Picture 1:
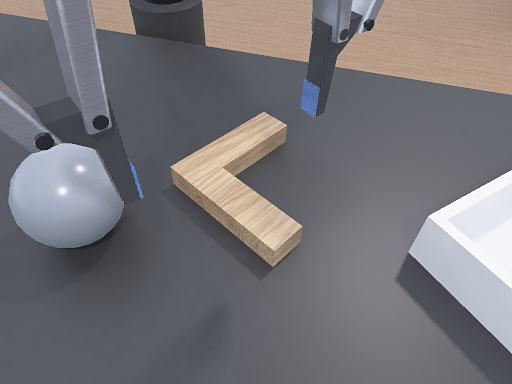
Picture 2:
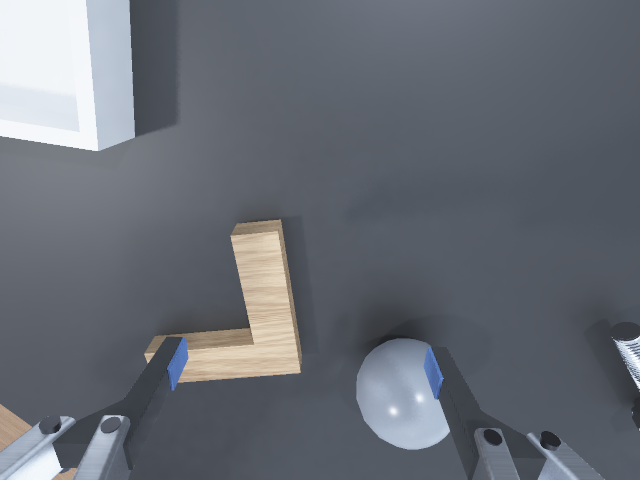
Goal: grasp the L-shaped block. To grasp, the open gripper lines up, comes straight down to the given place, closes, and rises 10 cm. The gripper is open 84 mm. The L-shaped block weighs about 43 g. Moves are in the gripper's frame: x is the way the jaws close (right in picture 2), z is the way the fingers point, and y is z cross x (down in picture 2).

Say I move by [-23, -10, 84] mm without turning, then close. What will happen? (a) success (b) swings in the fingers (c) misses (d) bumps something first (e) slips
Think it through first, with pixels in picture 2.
Open fingertips: [192, 226] and [346, 233]
Their height above the table: 11 mm
Way in: clear.
The fingers overlap it by 6 mm from their tips.
Width at the pads: 25 mm
Once gripped, the pads press on it head-on.
Weight: about 43 g
Center of mass: [243, 325], 67 mm horizontally from the middle of where it's gripped
The pads can hold that.
Answer: a
